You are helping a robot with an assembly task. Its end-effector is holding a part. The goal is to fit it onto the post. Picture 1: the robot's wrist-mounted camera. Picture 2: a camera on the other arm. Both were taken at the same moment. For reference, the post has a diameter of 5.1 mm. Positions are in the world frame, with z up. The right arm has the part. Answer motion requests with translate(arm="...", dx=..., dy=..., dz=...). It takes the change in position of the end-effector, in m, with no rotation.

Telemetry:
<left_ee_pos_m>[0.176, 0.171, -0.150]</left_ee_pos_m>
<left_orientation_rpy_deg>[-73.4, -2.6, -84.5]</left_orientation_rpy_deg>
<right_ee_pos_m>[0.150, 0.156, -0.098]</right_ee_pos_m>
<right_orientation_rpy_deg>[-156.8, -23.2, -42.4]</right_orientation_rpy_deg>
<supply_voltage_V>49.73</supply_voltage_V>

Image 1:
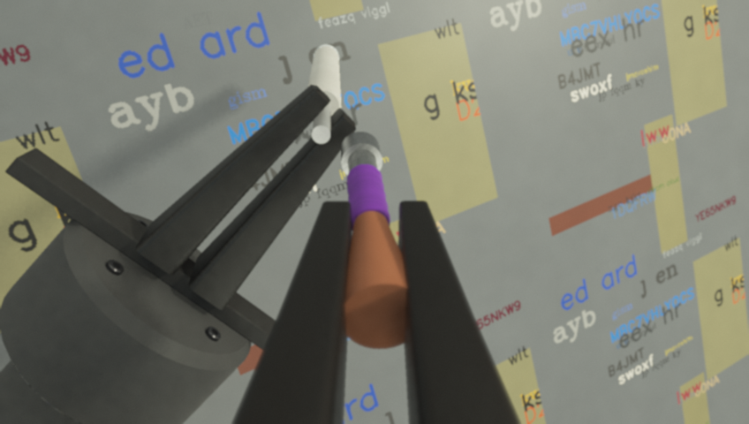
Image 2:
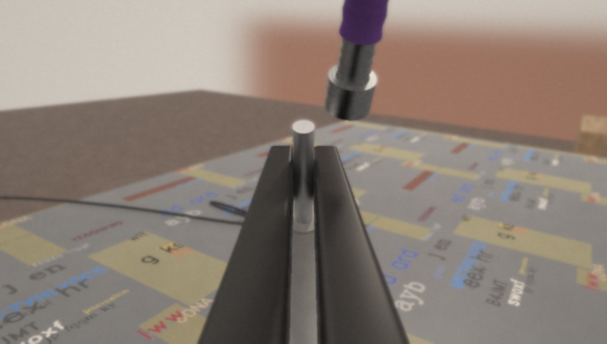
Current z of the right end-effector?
-0.098 m

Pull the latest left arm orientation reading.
[-73.4, -2.6, -84.5]
